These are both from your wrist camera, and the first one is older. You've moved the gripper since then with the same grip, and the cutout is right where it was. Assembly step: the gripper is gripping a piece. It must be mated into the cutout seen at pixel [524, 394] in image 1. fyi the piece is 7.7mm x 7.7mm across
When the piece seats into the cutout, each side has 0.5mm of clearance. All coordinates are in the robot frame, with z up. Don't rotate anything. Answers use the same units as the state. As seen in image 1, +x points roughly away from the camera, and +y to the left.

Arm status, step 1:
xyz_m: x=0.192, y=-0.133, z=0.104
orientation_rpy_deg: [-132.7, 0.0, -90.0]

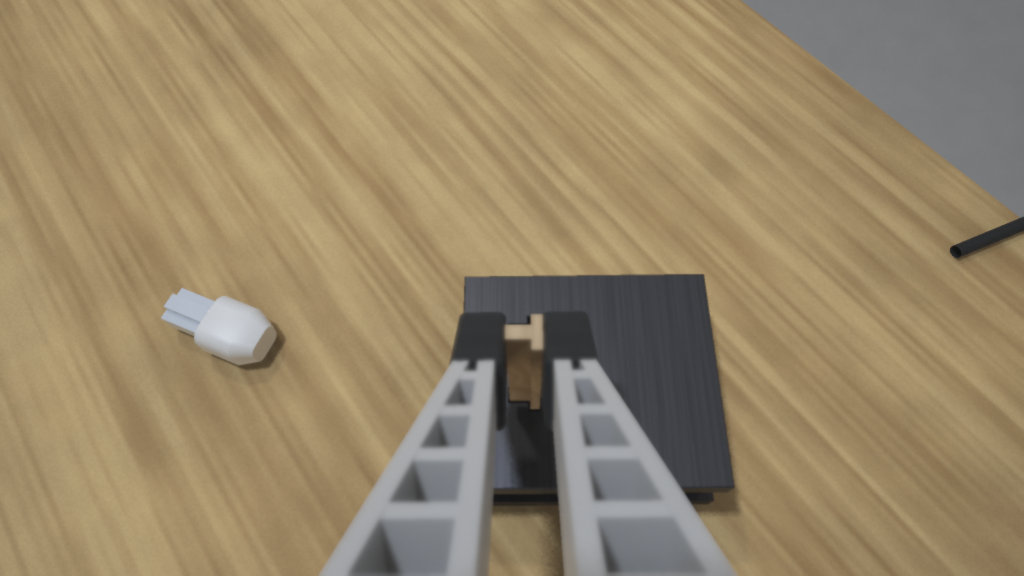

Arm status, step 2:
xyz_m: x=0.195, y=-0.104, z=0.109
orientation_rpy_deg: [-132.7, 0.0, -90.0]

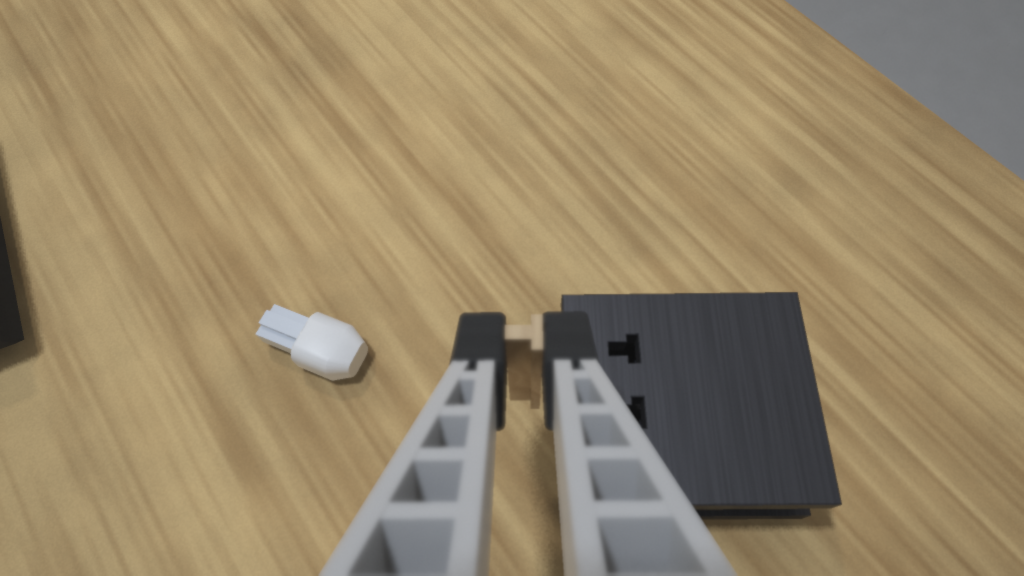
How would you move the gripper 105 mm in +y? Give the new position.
x=0.195, y=0.001, z=0.109
